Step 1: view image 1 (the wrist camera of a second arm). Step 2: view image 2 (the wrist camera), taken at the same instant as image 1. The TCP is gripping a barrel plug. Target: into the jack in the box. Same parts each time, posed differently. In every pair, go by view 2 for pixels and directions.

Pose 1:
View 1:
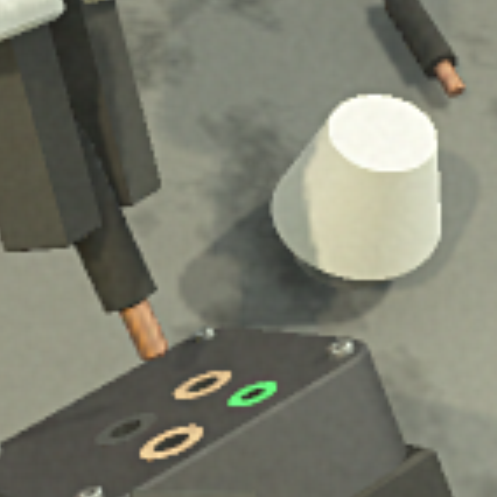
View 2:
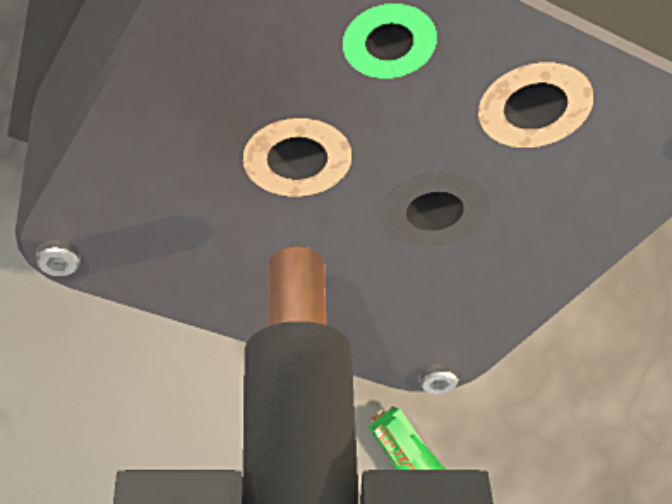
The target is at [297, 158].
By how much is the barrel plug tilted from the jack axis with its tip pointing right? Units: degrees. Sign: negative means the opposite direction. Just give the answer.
1.1
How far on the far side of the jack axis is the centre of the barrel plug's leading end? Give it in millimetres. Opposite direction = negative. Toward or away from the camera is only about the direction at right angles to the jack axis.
7.0
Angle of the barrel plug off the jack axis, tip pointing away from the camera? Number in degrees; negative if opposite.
-2.4
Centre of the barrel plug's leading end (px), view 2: [296, 257]
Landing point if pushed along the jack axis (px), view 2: [293, 207]
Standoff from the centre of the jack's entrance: 6.7 mm

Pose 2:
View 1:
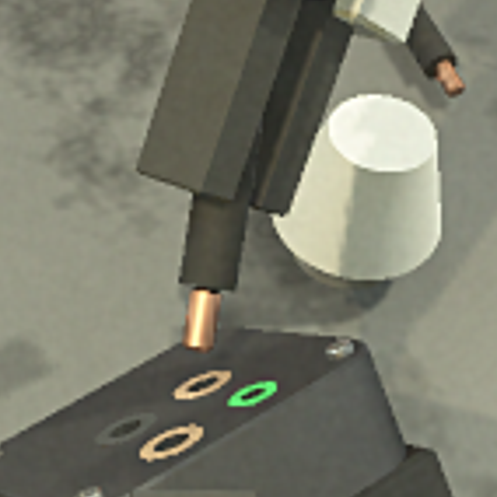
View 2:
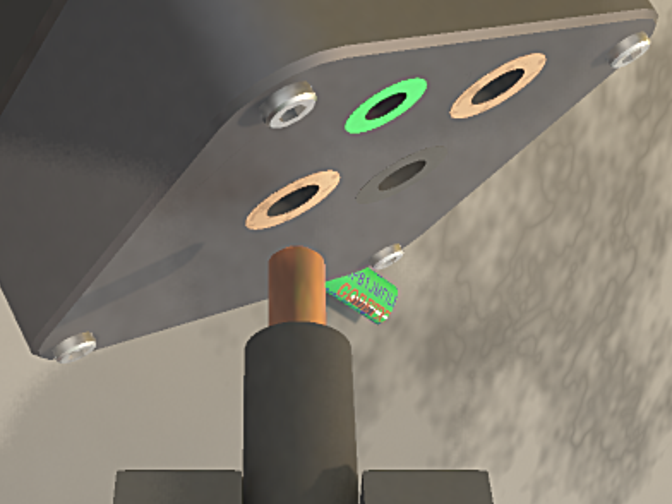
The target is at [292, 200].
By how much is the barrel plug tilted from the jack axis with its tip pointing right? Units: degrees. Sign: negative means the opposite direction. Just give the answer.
21.0
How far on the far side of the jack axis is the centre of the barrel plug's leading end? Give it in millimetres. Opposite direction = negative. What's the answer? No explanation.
-0.5
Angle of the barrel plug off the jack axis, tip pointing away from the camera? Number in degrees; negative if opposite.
26.9
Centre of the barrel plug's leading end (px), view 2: [296, 257]
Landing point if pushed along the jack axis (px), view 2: [270, 210]
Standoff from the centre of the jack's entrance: 5.4 mm
